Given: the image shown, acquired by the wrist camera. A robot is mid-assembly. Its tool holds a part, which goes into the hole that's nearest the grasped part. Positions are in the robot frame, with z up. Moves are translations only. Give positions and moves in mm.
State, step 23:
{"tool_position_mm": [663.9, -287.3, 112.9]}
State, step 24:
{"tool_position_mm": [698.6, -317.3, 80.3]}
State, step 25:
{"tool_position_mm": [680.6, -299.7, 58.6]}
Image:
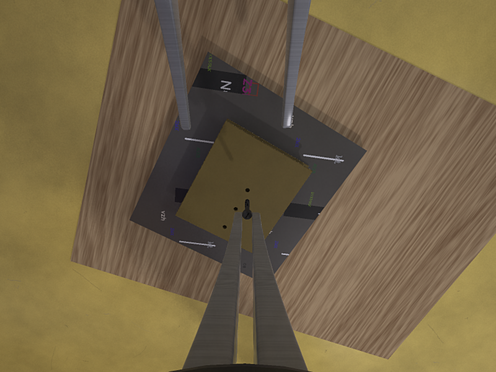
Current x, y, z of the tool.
[680.6, -299.7, 58.6]
